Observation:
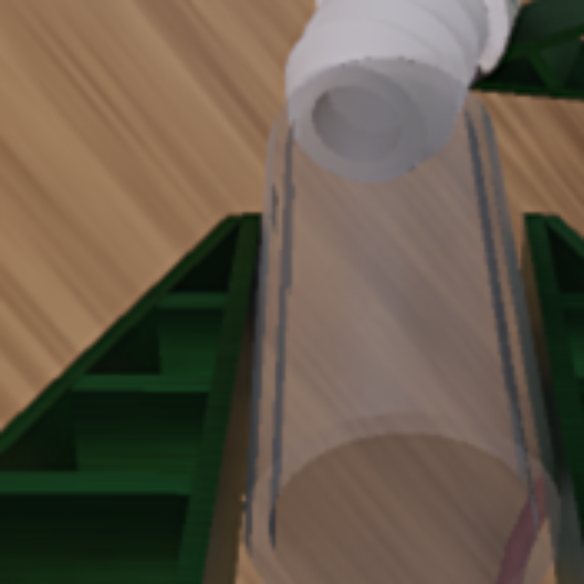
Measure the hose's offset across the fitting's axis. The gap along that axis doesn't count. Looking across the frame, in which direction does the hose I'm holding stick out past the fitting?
To the right.
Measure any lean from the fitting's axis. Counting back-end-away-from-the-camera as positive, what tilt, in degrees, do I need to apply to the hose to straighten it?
8 degrees
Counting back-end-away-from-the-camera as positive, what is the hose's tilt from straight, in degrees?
-8 degrees
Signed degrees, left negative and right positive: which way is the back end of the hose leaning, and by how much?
+16°
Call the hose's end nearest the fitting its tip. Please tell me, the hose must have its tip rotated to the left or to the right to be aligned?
To the right.
